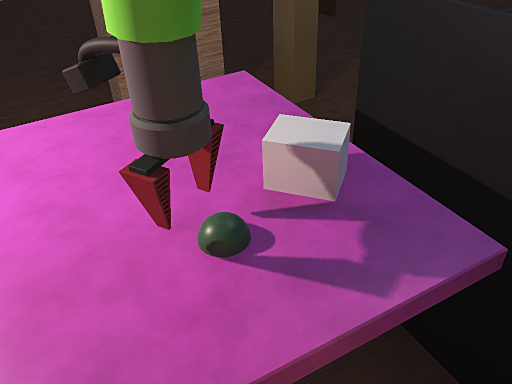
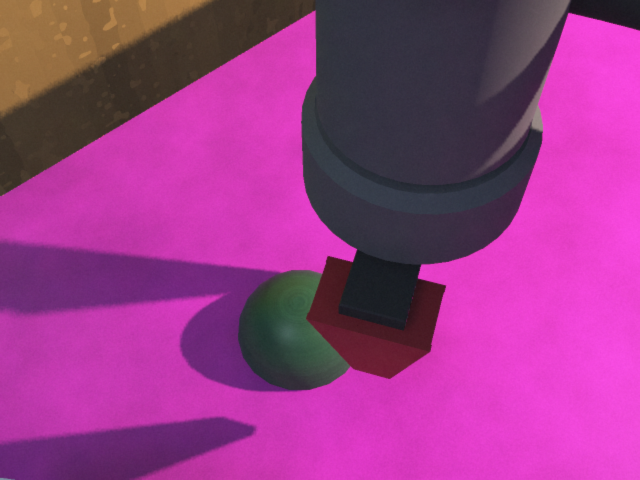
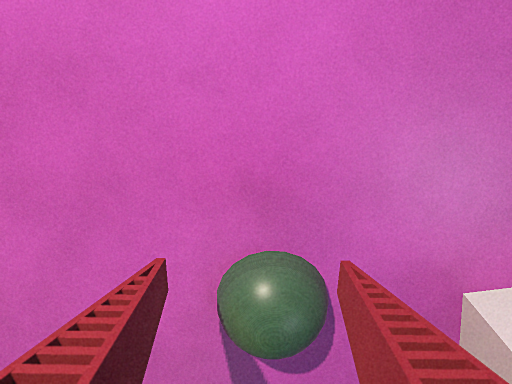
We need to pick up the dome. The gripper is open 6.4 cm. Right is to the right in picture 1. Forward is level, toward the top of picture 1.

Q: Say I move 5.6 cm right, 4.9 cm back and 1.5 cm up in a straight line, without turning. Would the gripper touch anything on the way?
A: No.
